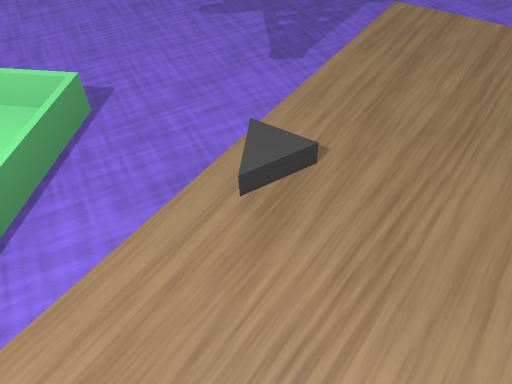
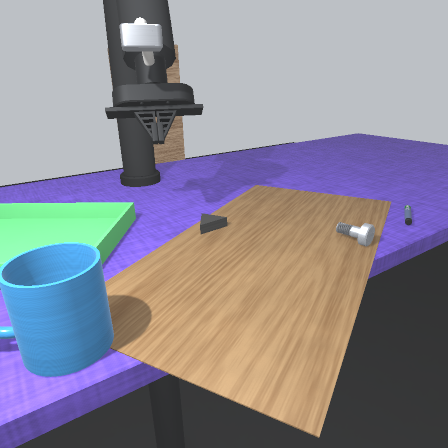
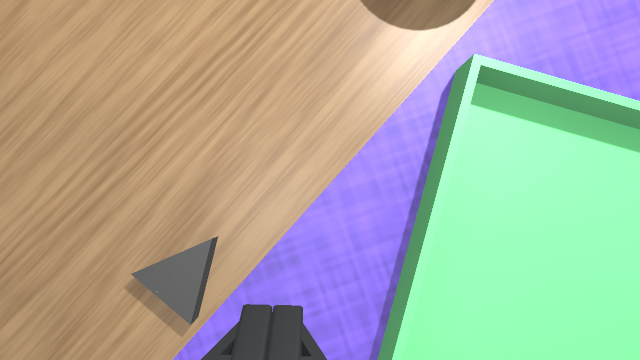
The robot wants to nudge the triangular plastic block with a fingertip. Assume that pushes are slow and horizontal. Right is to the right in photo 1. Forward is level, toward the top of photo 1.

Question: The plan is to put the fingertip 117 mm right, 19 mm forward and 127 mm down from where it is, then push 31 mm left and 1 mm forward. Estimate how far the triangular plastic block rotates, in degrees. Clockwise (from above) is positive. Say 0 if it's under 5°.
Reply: 0
